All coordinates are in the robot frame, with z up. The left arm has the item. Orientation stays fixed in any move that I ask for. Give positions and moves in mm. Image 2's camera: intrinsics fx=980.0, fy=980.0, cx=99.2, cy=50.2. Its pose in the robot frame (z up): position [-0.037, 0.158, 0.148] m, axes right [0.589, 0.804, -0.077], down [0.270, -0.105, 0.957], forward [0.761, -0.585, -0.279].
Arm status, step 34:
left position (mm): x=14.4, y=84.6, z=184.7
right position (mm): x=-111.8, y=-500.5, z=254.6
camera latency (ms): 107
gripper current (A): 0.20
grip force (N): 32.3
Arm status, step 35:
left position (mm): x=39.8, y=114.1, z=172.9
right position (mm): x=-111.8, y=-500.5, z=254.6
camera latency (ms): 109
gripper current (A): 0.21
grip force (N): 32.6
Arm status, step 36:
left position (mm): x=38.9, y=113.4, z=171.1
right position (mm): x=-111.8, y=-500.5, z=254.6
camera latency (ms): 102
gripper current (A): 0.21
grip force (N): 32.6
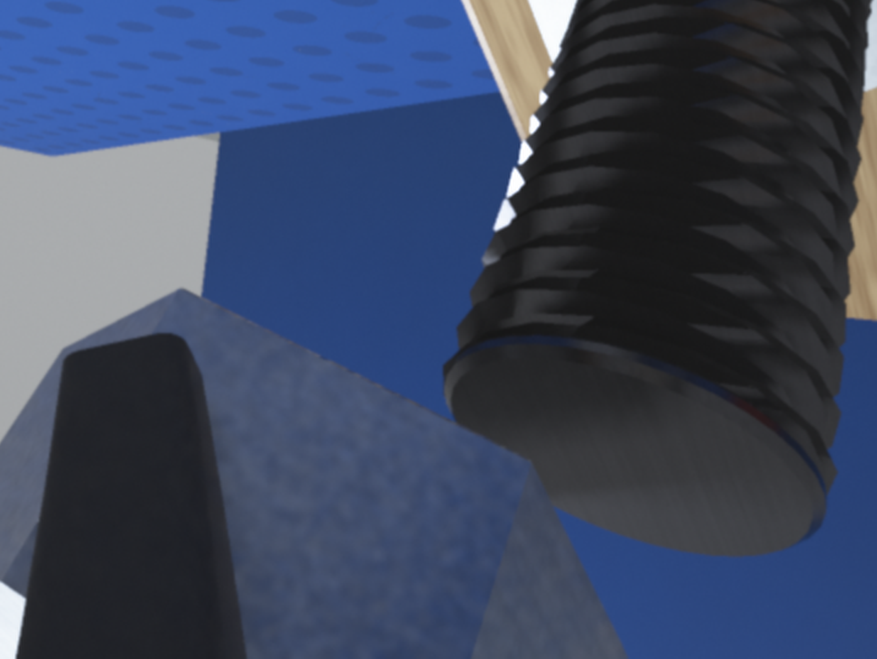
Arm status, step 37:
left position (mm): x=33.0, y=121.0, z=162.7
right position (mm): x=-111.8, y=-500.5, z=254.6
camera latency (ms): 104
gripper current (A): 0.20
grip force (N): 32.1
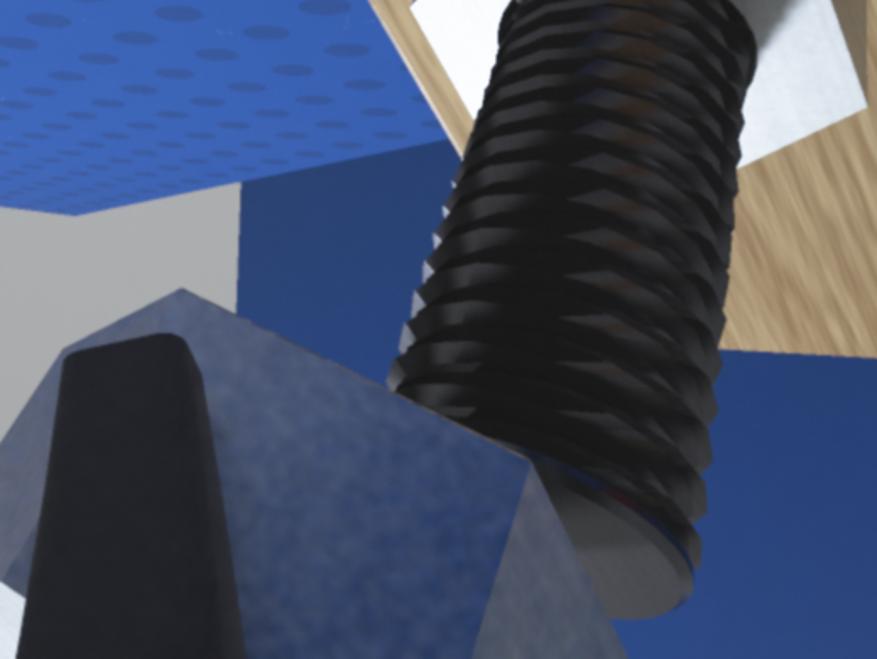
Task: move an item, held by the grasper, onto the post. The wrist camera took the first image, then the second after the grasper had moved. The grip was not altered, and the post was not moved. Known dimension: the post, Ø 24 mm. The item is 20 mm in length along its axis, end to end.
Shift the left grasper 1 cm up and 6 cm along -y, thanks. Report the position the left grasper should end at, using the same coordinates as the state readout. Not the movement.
x=33.0, y=61.0, z=172.7
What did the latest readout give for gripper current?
0.20 A
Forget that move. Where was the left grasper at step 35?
x=39.8, y=114.1, z=172.9
